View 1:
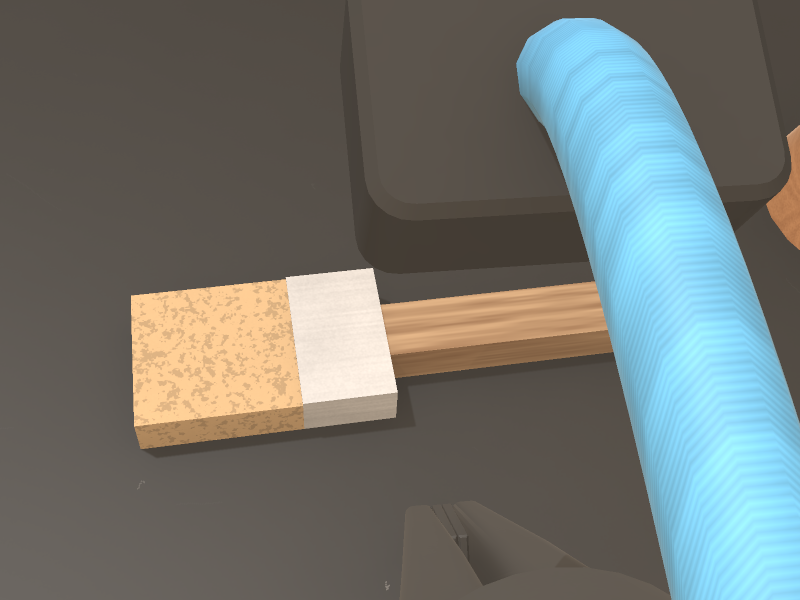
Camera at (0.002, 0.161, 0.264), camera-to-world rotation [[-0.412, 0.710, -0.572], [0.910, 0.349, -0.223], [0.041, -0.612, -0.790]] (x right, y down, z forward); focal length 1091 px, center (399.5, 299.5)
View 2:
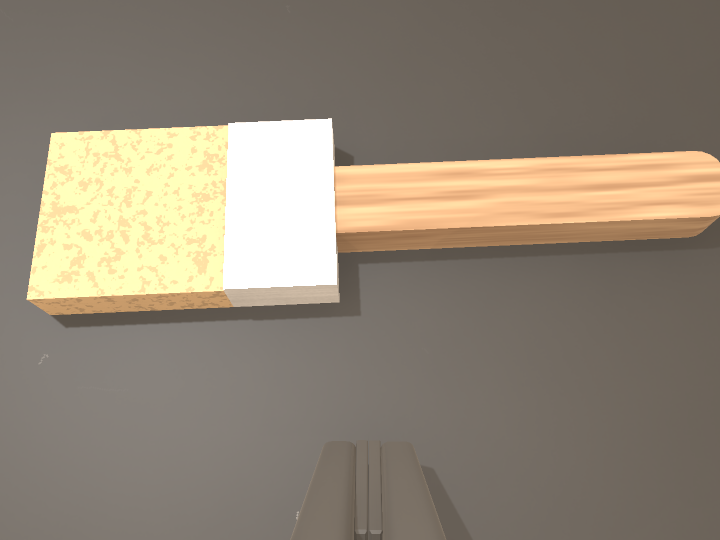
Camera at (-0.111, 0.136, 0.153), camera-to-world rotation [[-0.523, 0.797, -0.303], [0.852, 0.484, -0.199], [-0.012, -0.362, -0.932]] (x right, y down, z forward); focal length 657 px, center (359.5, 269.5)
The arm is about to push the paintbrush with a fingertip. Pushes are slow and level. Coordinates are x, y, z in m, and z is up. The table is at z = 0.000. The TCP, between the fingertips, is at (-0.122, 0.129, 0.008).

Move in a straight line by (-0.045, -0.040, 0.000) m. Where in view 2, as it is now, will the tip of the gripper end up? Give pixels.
(324, 209)

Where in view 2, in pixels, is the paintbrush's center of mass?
(323, 210)

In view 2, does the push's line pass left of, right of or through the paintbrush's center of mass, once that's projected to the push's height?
Through it

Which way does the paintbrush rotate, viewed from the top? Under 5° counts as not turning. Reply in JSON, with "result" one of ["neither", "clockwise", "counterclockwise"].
{"result": "neither"}
